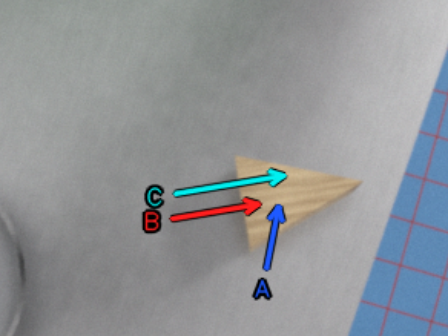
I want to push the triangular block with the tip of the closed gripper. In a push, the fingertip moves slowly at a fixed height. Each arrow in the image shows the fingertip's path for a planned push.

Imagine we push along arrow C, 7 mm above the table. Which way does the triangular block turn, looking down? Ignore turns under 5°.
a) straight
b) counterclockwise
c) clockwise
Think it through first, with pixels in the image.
The push goes from [175, 193] to [283, 175].
In the image, it goes mostly right.
The center of mass is at [281, 199]. Projected to the push's height, it's at [280, 203].
The push's line passes above the center of mass.
Pushing right, above the center of mass, turns it clockwise.
Answer: c
